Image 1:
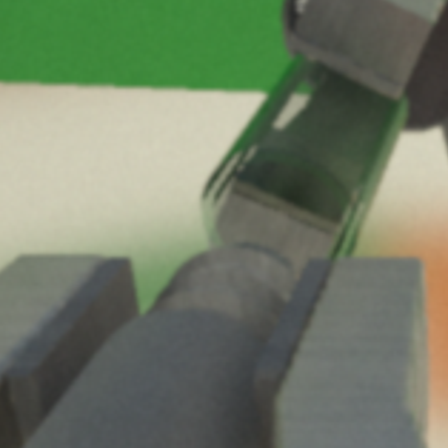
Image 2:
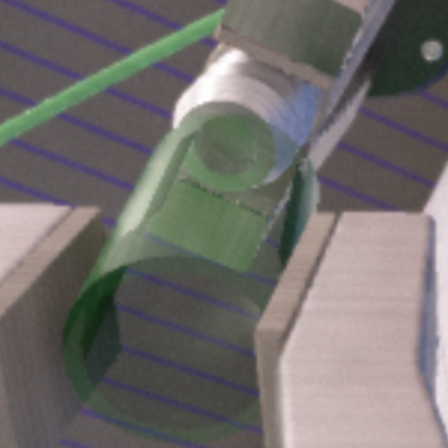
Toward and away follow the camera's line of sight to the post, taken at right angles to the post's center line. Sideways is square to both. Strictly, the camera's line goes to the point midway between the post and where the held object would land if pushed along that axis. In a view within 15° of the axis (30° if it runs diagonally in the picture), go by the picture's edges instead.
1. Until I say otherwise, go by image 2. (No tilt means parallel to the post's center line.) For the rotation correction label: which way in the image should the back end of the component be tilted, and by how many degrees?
Left, 7°

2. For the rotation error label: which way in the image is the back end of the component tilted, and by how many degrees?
Right, 7°

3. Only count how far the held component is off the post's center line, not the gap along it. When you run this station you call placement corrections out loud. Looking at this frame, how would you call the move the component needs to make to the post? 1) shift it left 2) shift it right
1

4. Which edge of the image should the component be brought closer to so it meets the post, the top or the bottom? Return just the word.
top
